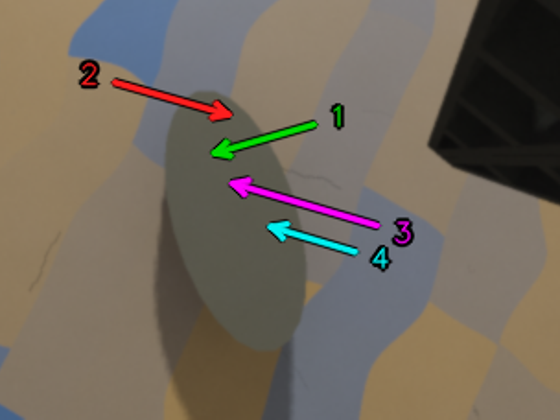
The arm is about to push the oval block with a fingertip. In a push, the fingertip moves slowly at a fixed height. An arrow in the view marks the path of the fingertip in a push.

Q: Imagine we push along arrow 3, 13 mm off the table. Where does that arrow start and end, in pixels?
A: From [377, 225] to [232, 183]

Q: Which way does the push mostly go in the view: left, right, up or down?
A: left

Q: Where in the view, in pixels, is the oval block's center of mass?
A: [230, 212]

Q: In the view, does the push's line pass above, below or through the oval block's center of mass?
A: Above it

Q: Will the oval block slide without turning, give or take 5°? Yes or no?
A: No
